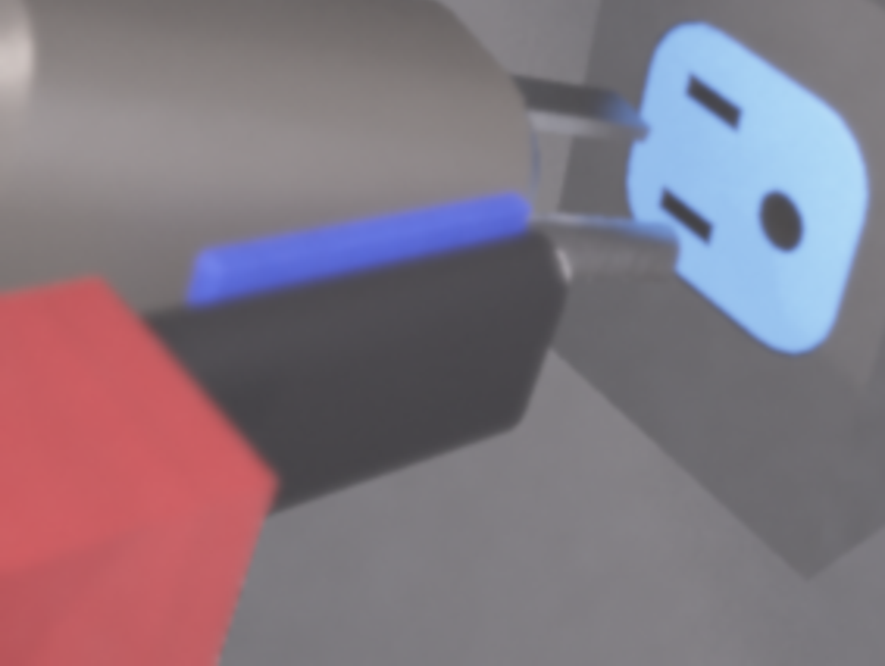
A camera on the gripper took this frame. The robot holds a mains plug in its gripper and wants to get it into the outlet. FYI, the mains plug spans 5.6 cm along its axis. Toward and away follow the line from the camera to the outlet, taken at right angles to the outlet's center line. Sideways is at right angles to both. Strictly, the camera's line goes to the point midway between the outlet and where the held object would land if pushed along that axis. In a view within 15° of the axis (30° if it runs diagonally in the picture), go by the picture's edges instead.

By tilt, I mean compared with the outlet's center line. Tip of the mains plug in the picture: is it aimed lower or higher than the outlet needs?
lower

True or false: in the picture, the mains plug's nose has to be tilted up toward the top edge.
True

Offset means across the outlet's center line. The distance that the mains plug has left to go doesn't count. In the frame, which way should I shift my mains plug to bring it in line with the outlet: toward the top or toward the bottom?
bottom

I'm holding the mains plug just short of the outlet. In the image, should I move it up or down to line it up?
down

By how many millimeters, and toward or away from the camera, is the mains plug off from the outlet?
1.3 mm toward the camera.

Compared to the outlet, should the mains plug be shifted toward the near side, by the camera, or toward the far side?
Toward the far side, 1.3 mm.

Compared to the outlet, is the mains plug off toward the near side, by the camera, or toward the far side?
Toward the near side, 1.3 mm.
